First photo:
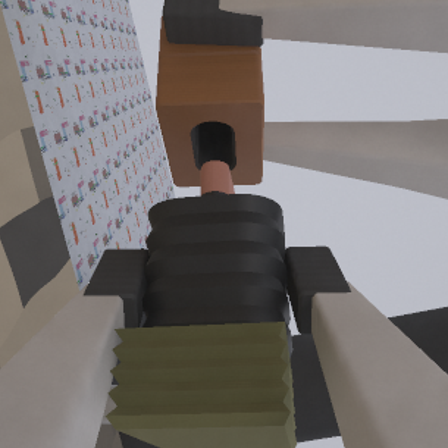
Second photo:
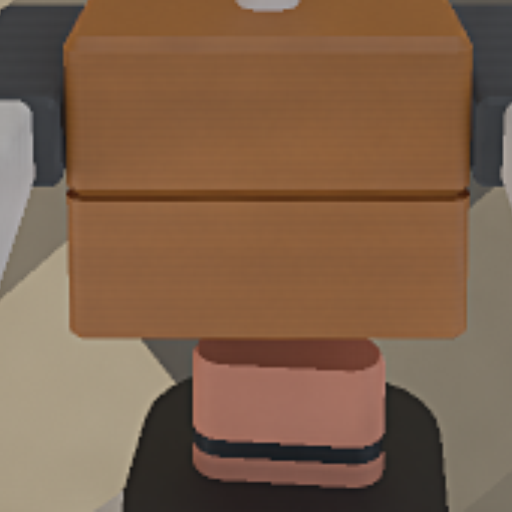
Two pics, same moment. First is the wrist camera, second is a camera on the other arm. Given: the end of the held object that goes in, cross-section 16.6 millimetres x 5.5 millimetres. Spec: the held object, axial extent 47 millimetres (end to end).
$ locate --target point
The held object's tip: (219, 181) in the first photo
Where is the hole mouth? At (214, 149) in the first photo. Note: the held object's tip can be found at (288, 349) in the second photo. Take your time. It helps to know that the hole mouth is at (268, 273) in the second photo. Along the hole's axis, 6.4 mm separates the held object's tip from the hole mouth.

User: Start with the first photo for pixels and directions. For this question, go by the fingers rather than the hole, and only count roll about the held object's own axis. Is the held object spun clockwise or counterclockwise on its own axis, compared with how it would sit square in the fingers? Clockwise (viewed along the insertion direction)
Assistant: counterclockwise
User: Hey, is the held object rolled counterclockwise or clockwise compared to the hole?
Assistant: counterclockwise
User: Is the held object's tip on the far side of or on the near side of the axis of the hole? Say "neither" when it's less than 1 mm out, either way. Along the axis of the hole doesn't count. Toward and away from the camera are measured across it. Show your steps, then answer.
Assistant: The first photo: tip at (219, 181), hole at (214, 149)
The second photo: tip at (288, 349), hole at (268, 273)
Let g be the gap along the axis, d the offset away from the first photo's camera, and s the offset to the right in the first photo
s ≈ 0.9 mm
In the first photo it looks 6.3 mm out along the axis: 0.84 g + 0.54 d = 6.3
In the second photo it looks 1.7 mm across the axis (right is positive): 1.0 d + 0.05 s = 1.7
Solving: g = 6.4 mm, d = 1.7 mm
So: far side
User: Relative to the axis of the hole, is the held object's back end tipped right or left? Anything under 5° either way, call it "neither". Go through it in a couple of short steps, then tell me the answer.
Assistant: Tip at (219, 181)
30 mm back along its center line: (219, 333)
If it were straight, that would be at (220, 333)
The difference has a component of 1.4 px left
At about 5.84 px/mm, that's 1.4 / 5.84 = 0.2 mm
Its back end leans asin(0.2 / 30) = 0° that way
So: neither
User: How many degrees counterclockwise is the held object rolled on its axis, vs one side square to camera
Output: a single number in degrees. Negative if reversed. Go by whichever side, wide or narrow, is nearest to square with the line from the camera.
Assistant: 8
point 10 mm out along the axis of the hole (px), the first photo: (214, 193)
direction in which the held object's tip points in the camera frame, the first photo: [-0.01, -0.85, 0.53]
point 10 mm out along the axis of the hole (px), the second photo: (268, 382)
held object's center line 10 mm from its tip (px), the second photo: (287, 456)
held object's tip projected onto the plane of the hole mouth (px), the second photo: (288, 278)
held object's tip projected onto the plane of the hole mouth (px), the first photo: (218, 154)
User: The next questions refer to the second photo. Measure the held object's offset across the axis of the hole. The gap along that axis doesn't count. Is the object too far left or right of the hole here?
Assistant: right
